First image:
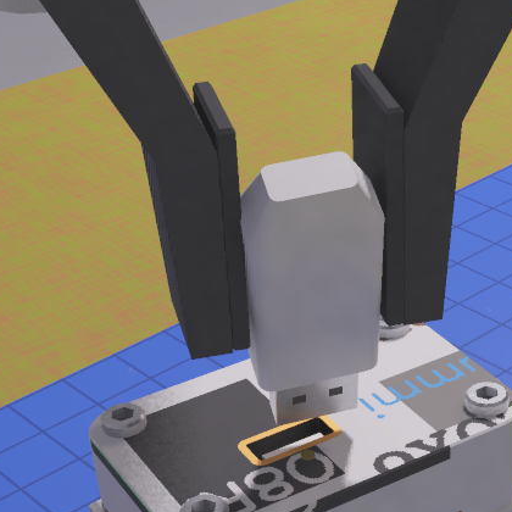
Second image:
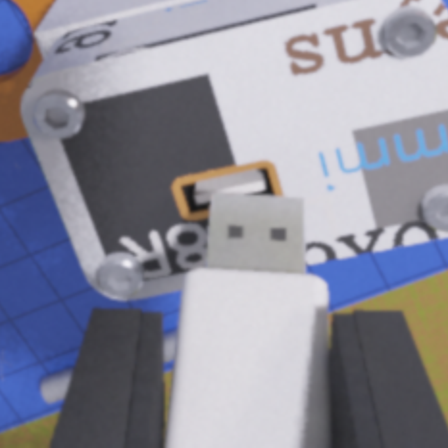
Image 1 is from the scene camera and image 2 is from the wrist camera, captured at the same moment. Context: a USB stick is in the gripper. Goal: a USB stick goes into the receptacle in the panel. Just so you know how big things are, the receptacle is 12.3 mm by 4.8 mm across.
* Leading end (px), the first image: (313, 405)
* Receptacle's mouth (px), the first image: (290, 438)
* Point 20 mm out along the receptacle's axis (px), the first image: (278, 320)
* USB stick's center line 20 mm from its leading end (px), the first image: (312, 320)
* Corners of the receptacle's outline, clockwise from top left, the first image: (244, 445), (318, 416), (335, 431), (260, 461)
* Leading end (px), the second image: (258, 203)
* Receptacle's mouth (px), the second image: (227, 190)
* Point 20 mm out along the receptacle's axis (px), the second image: (223, 292)
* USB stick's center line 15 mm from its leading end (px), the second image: (253, 314)
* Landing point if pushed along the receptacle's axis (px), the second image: (257, 185)
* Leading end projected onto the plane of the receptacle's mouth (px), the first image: (315, 429)

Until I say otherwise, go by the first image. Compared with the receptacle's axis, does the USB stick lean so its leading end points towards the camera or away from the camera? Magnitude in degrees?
22° away

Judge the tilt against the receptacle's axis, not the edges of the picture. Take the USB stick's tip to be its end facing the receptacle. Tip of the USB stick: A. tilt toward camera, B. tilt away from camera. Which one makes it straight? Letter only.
A

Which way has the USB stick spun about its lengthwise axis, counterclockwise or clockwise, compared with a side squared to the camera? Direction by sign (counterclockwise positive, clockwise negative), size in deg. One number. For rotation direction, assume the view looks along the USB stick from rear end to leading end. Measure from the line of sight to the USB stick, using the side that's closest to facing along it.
14

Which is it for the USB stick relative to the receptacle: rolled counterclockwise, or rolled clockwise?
Clockwise

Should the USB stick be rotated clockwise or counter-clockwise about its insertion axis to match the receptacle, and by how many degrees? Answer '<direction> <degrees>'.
counter-clockwise 16

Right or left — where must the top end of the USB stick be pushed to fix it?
It must be pushed to the left.

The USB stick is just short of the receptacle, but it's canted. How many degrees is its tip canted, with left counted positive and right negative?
+2°

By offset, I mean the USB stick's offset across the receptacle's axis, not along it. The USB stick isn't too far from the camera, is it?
Yes, it is.

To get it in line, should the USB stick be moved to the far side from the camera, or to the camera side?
To the camera side, 2 mm.

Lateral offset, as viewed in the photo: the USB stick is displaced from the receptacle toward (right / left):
Right

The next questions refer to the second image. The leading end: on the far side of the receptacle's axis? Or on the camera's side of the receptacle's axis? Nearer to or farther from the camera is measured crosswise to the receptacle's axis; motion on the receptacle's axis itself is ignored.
Camera's side

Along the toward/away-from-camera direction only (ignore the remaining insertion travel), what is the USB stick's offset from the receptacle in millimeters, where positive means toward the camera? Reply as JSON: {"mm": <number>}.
{"mm": 1}
